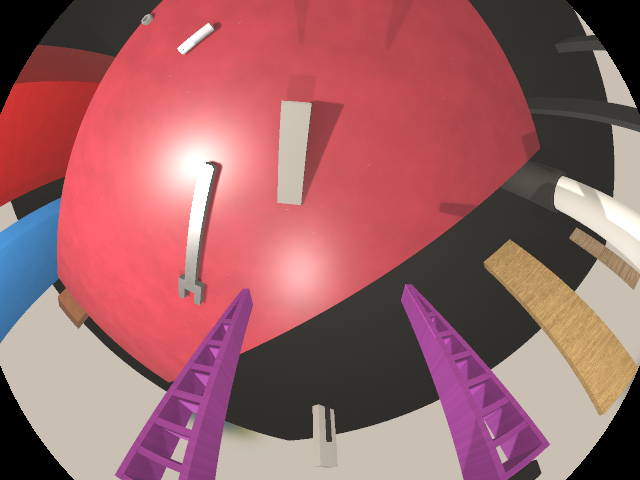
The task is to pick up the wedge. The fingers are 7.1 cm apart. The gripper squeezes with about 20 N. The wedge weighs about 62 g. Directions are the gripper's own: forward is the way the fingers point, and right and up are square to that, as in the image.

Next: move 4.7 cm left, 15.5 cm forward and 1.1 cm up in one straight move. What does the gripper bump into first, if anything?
Nothing
